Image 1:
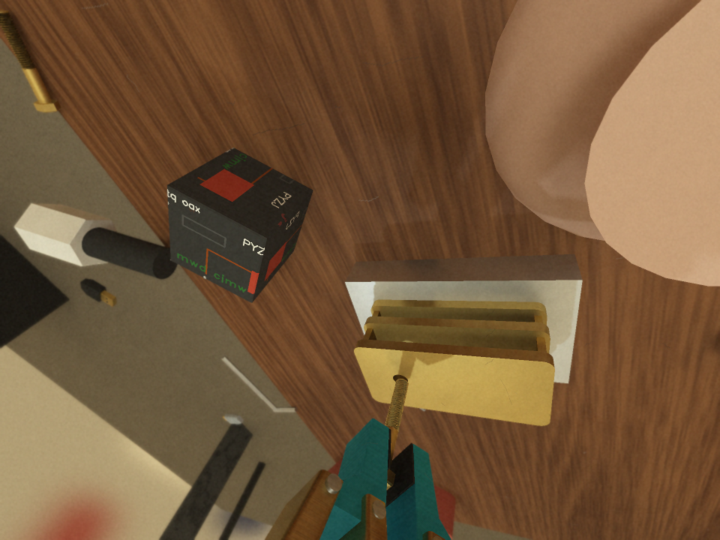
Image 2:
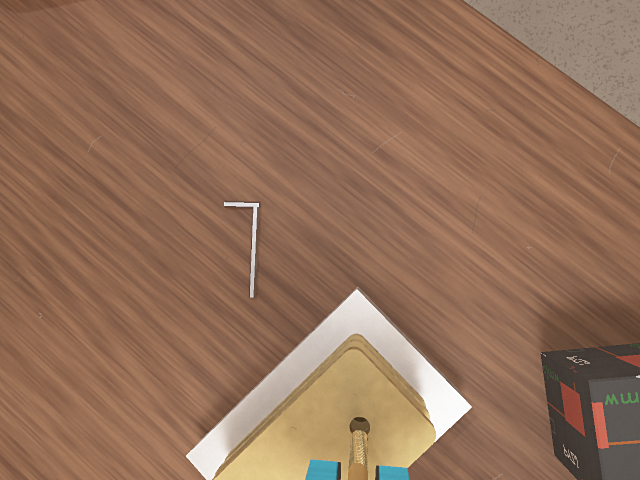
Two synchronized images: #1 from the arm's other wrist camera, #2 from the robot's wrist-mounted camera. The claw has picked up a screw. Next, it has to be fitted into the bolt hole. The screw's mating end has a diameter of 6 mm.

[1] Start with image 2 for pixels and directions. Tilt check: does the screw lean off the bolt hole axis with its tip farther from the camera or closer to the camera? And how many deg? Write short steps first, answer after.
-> Tip at (359, 437)
20 mm back along its center line: (358, 466)
If it were straight, that would be at (357, 464)
The difference has a component of 2.7 px farther from the camera
At about 3.32 px/mm, that's 2.7 / 3.32 = 0.8 mm
Its rear end leans asin(0.8 / 20) = 2° that way, so its tip points closer to the camera
Final answer: closer, 2°
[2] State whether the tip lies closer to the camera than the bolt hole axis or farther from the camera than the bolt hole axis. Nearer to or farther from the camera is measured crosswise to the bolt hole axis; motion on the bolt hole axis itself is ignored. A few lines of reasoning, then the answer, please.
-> Image 2: tip at (359, 437), bolt hole at (359, 427)
Image 1: tip at (402, 382), bolt hole at (400, 379)
Let g be the gap along the axis, d the offset away from image 2's camera, and s the offset to the right in image 2
s ≈ 0.1 mm
In image 2 it looks 3.5 mm out along the axis: 0.35 g + 0.94 d = 3.5
In image 1 it looks 0.9 mm out along the axis: 0.84 g - 0.48 d - 0.26 s = 0.9
Solving: g = 2.7 mm, d = 2.7 mm
Final answer: farther
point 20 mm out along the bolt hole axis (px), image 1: (390, 419)
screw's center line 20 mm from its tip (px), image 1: (392, 422)
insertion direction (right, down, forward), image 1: [0.31, -0.60, 0.73]
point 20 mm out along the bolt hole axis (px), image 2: (358, 451)
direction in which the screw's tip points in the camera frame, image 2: [0.10, -0.01, 0.99]
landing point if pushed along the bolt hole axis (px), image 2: (359, 435)
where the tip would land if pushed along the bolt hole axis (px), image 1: (403, 377)
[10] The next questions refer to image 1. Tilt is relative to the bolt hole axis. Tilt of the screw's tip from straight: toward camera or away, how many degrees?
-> Away, 2°
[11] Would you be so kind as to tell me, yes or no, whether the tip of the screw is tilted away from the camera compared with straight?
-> Yes
